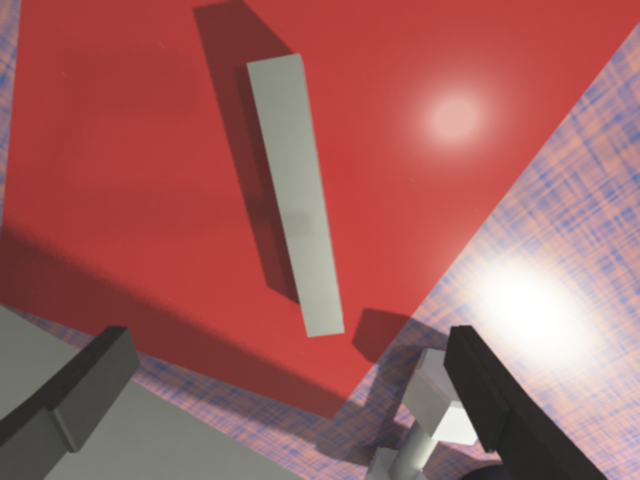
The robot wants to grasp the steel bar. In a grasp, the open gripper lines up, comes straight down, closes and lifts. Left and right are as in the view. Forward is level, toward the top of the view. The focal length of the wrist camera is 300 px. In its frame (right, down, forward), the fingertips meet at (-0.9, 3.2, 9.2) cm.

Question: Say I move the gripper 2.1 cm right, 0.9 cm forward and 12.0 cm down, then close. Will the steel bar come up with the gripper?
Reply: Yes.

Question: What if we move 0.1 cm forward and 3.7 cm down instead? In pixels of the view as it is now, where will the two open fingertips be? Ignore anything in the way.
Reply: (185, 280) and (412, 279)
